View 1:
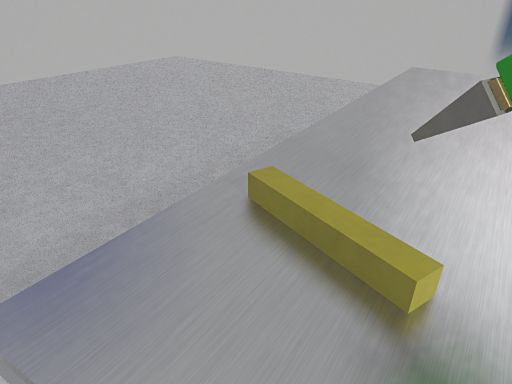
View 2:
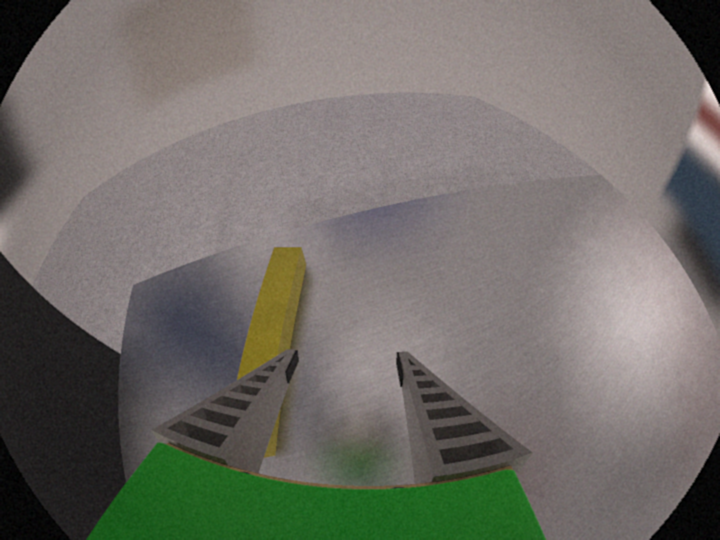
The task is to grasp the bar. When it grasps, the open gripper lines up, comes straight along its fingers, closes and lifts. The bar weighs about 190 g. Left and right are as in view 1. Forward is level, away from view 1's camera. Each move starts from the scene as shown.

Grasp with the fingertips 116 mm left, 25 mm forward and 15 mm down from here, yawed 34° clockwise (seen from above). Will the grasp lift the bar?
No

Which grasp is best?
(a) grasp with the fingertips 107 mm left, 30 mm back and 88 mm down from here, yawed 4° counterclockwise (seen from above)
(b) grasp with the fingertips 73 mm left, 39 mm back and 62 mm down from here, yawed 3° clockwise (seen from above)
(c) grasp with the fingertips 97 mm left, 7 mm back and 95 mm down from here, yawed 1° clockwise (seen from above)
(c)

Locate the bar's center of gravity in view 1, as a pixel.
(325, 223)

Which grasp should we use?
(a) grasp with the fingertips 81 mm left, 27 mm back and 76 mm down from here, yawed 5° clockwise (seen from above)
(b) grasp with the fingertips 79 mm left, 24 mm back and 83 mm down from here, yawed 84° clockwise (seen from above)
(a)

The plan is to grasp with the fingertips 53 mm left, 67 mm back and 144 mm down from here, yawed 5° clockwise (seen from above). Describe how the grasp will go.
A finger hits the table on the way in.

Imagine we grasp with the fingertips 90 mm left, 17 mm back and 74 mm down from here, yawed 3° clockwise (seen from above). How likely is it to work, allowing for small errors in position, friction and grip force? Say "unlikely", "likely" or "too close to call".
likely
